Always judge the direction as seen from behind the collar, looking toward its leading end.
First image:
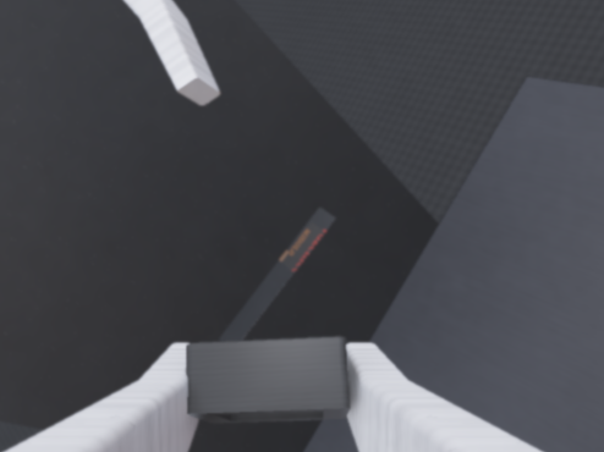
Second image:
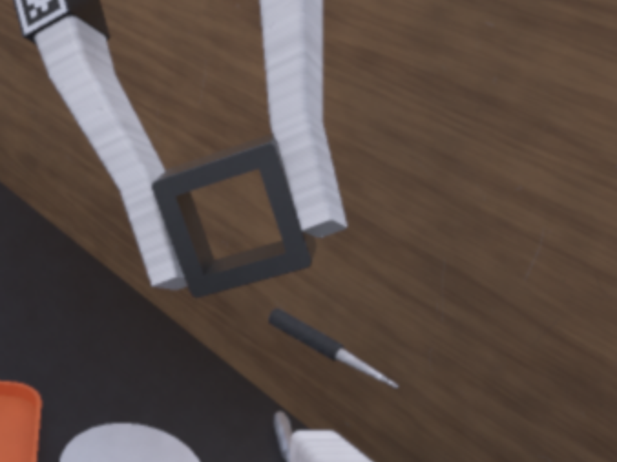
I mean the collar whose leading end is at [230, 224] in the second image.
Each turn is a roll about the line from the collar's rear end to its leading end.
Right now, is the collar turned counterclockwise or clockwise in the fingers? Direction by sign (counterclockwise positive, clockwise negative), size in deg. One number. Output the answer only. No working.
5
